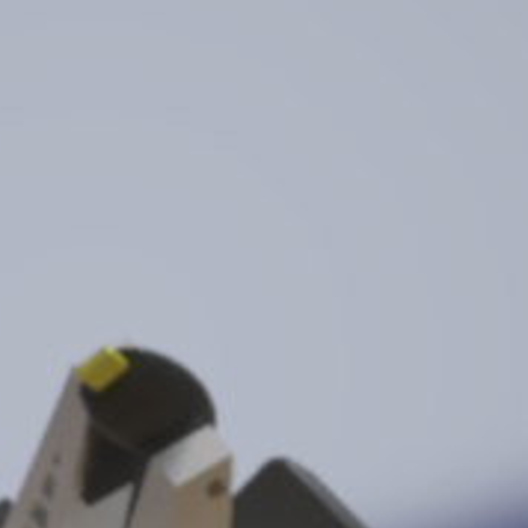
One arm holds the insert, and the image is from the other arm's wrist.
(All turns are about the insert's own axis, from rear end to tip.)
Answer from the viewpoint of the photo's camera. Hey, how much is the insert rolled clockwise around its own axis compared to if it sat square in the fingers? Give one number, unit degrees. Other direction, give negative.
+6
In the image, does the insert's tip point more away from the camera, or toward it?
Toward
